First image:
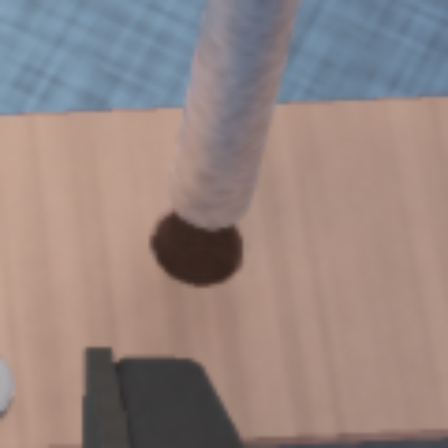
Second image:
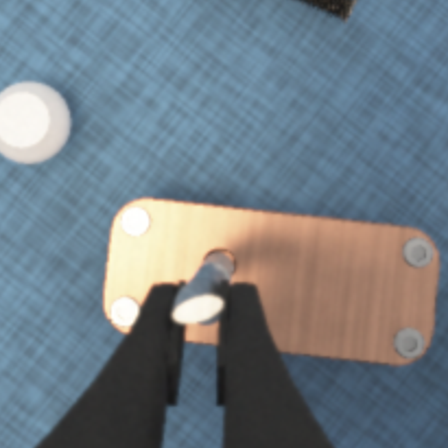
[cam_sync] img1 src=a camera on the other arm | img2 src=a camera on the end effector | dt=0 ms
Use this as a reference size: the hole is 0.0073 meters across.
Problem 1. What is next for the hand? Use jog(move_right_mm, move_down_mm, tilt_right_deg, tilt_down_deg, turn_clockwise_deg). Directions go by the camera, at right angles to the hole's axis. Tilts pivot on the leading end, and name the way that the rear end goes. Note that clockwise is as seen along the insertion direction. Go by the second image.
jog(-0.1, 0.1, 0, 0, 0)
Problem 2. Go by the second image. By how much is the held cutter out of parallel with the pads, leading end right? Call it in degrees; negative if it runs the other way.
0
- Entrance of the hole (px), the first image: (198, 243)
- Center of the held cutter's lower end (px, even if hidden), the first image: (209, 196)
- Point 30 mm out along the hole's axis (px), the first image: (242, 43)
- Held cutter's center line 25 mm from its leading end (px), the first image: (247, 23)
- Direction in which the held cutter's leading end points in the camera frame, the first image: [0.00, 0.57, 0.82]
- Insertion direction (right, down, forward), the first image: [0.00, 0.57, 0.82]
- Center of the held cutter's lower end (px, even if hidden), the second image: (218, 267)
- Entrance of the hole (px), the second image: (219, 265)
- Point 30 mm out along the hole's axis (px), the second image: (213, 276)
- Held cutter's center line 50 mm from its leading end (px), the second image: (207, 290)
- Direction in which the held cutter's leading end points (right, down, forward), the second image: [0.00, 0.06, 1.00]
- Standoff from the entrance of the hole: 0.76 cm
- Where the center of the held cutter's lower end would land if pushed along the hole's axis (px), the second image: (219, 265)
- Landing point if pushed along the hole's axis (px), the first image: (199, 242)
